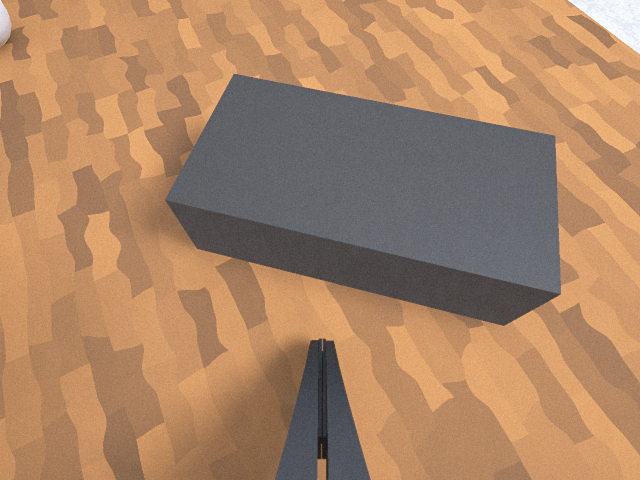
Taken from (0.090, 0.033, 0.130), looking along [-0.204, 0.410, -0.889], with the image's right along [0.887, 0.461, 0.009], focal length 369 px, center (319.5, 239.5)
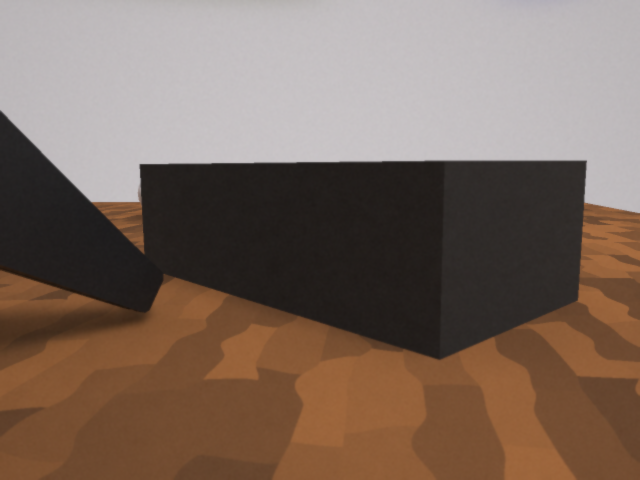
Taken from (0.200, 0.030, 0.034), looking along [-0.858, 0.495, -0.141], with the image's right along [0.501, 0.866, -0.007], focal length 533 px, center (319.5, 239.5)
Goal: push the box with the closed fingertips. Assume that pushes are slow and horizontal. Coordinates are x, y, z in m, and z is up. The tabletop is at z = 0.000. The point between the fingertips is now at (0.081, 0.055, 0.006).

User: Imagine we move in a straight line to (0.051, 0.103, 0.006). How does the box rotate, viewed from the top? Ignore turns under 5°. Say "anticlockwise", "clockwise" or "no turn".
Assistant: clockwise
